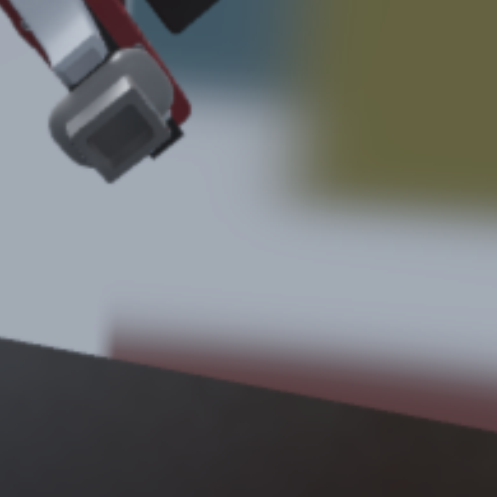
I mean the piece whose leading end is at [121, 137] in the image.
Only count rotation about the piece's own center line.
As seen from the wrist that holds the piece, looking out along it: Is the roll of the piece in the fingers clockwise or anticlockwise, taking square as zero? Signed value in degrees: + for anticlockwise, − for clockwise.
-1
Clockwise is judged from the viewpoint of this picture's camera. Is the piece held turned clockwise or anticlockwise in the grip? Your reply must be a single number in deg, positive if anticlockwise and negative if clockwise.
+1
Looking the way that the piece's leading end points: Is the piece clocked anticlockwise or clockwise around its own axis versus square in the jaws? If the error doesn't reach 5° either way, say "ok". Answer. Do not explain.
ok
